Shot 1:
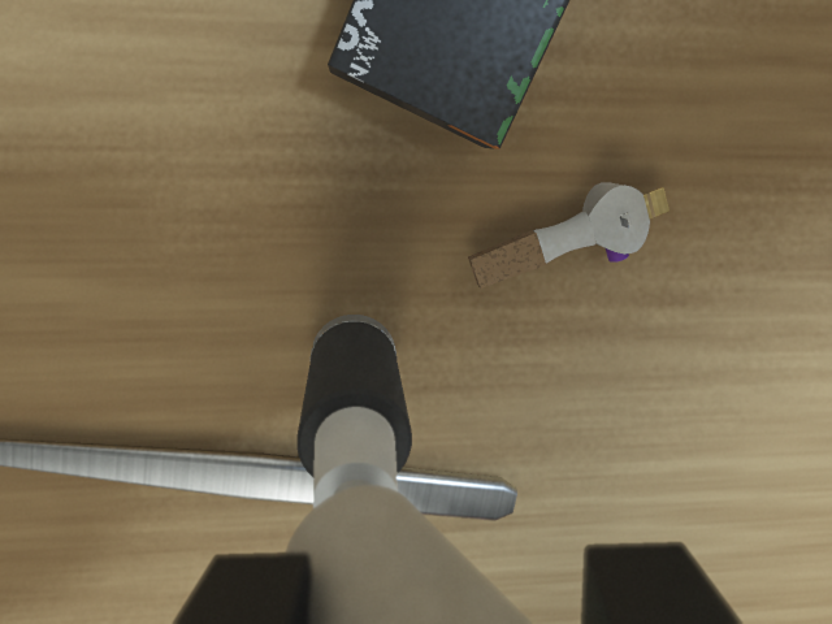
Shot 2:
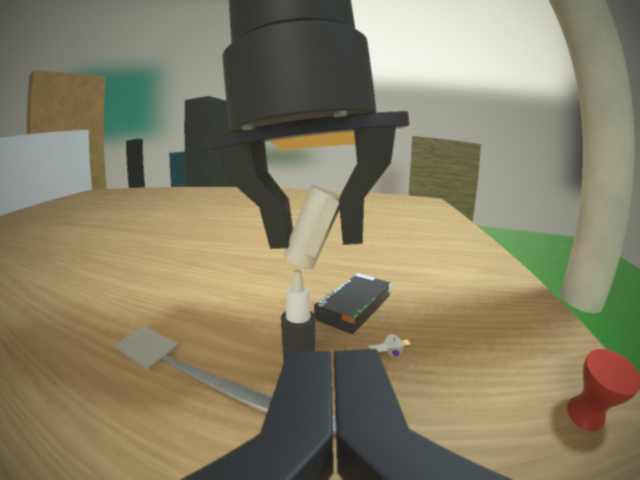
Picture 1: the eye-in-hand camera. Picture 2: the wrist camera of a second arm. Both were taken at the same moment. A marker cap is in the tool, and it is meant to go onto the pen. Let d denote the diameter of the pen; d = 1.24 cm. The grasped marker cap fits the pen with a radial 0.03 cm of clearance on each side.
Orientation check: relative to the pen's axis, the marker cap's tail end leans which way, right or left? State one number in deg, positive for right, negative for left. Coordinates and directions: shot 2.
21
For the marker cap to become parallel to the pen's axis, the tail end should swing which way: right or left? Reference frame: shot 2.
Left
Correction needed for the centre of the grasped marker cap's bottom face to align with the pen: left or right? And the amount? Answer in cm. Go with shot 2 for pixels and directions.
Left, 0.06 cm
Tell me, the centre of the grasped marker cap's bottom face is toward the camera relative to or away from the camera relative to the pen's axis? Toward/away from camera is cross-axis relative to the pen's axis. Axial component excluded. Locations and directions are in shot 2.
Away
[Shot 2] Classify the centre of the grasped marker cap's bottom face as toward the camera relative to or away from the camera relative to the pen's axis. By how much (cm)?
Away, 0.27 cm
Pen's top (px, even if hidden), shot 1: (356, 551)
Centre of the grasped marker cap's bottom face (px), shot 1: (355, 555)
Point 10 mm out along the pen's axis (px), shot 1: (357, 618)
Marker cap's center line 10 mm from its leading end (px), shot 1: (393, 611)
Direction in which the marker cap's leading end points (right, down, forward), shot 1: [-0.45, -0.15, 0.88]
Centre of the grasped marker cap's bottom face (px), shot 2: (298, 260)
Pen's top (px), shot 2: (297, 271)
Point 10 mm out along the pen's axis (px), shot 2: (297, 251)
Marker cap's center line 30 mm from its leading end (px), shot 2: (323, 202)
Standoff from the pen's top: 0.42 cm
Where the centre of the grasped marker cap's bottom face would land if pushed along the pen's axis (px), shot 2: (298, 268)
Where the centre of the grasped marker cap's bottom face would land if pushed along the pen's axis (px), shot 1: (354, 531)
